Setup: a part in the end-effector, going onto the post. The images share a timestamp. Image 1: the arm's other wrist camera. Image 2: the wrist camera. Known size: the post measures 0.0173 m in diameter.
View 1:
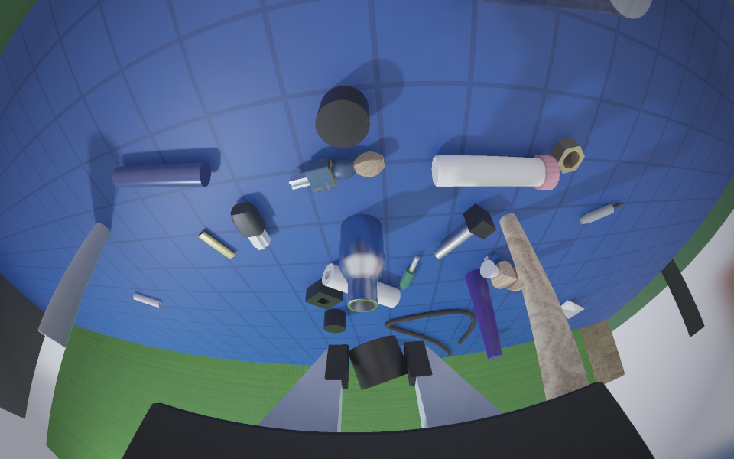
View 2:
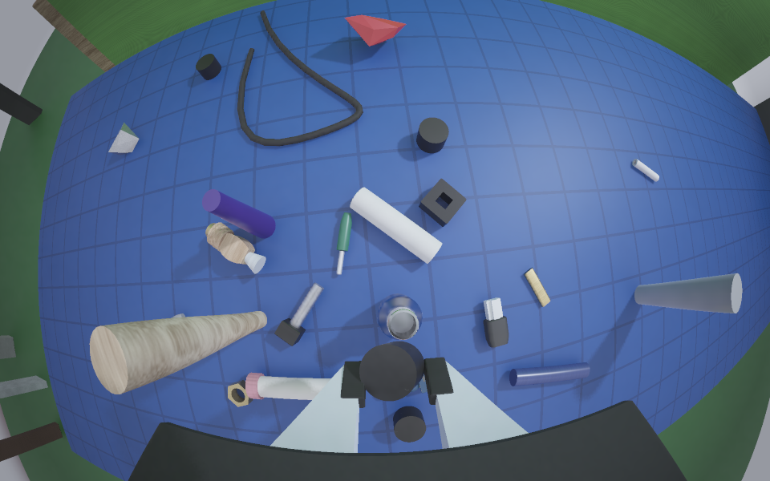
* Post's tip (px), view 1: (362, 306)
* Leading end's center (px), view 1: (371, 344)
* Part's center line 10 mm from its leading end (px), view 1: (379, 364)
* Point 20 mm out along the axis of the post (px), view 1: (363, 339)
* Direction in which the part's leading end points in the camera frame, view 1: [-0.33, -0.79, 0.52]
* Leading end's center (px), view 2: (399, 366)
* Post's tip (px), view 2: (403, 324)
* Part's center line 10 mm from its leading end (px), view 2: (393, 369)
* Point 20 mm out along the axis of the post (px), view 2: (406, 330)
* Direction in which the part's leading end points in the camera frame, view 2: [0.30, 0.26, 0.92]
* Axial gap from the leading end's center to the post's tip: 0.0281 m
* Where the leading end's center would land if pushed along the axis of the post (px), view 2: (396, 351)
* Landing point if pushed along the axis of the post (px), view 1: (370, 293)

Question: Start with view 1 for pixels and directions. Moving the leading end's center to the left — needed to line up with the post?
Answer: Yes

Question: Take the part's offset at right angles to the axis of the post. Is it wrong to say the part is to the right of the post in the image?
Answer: No

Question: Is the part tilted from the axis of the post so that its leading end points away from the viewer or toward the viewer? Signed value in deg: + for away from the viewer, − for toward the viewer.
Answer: -9

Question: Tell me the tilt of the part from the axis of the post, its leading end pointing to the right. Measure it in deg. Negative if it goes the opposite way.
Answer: -18

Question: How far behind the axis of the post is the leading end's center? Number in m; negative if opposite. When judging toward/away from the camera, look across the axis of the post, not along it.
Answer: -0.0151
